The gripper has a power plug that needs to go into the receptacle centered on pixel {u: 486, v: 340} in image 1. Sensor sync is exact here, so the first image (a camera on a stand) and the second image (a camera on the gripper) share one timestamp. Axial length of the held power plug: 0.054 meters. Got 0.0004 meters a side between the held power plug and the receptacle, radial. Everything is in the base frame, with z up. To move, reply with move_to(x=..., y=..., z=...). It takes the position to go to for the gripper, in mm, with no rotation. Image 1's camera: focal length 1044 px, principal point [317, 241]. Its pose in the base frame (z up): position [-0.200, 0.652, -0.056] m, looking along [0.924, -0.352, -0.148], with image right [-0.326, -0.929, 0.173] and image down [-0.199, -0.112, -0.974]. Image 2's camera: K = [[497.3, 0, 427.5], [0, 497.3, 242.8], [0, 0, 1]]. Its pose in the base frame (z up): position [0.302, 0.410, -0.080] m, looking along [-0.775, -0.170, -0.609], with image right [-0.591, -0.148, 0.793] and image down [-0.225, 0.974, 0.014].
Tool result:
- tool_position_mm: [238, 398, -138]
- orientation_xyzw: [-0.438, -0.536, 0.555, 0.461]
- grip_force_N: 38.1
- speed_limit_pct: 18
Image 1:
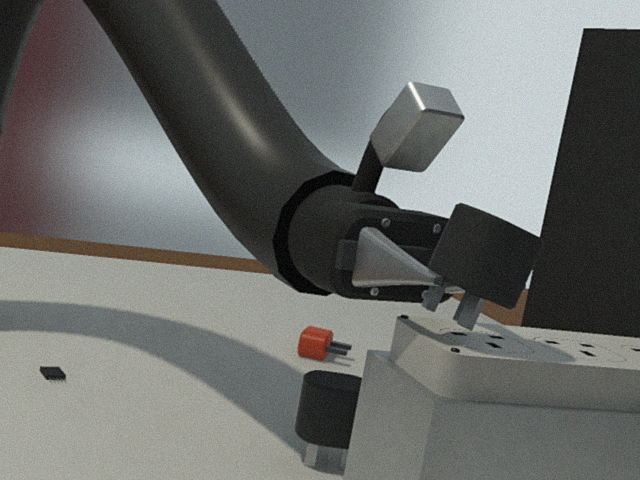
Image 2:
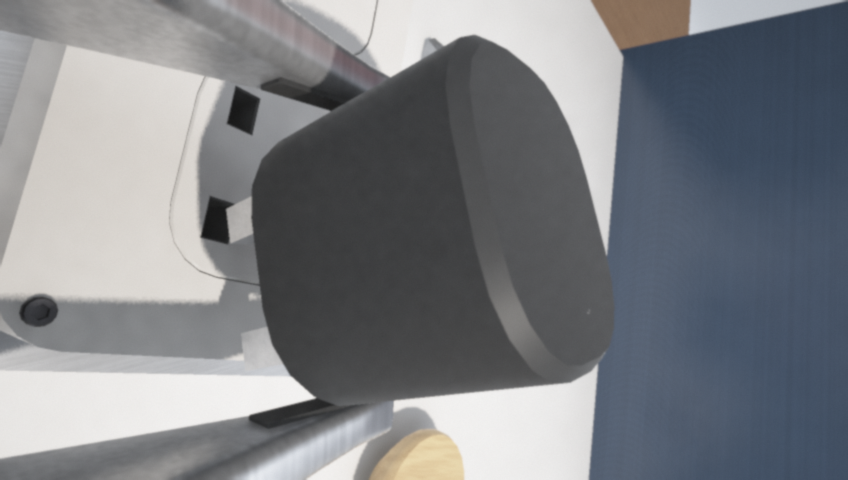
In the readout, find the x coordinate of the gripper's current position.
238
